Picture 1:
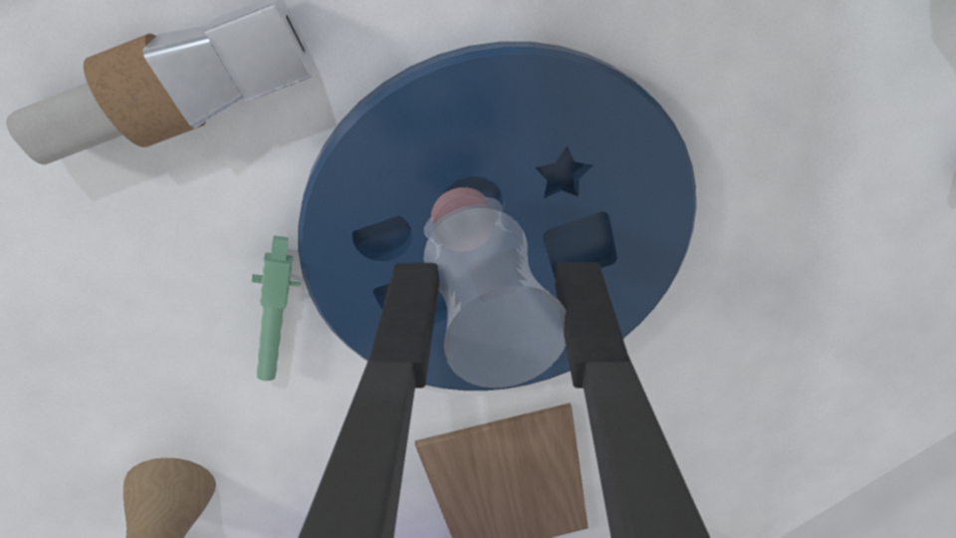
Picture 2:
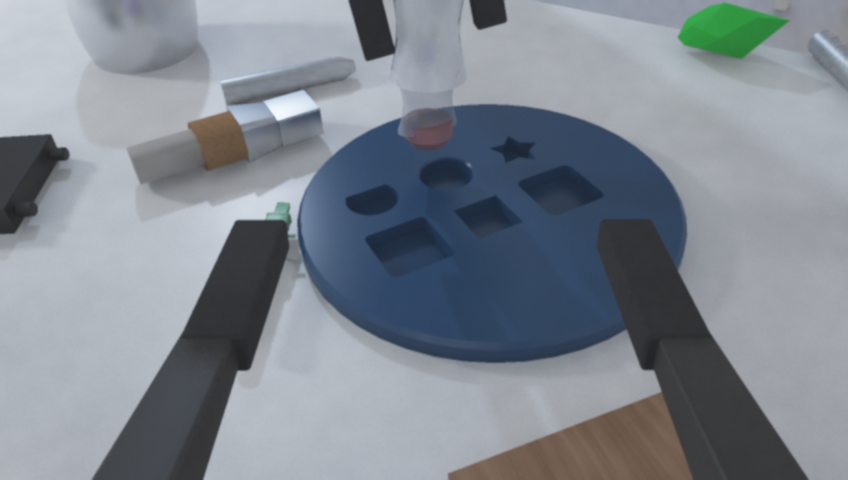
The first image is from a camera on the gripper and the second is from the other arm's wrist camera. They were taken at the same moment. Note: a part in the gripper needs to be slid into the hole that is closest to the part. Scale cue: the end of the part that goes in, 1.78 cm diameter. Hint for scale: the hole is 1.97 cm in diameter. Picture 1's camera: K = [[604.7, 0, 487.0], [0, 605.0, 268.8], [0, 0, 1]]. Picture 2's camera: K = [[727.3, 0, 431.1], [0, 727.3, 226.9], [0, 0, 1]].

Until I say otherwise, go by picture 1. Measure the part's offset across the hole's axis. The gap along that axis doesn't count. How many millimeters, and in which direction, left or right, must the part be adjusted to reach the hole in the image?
4 mm, right
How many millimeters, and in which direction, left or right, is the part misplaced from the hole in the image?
4 mm, left
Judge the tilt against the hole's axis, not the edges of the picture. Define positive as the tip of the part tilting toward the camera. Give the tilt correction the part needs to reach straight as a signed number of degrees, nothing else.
2
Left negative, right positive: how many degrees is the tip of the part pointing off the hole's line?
-3°
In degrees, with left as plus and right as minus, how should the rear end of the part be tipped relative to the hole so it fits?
+3°
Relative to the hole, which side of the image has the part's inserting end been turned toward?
Left
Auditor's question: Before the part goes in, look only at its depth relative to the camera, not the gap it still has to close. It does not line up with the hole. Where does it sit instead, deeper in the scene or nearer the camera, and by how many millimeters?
Nearer the camera, 7 mm
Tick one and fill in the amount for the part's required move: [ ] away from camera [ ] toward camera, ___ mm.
Away from camera, 7 mm
